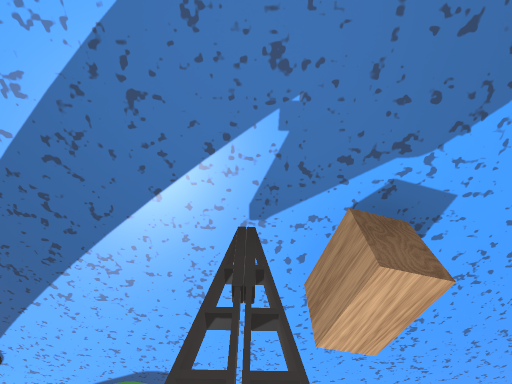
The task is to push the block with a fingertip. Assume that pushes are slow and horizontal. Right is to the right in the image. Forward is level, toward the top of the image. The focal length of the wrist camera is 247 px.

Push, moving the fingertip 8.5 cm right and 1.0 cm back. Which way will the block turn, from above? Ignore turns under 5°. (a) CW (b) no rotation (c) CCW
a
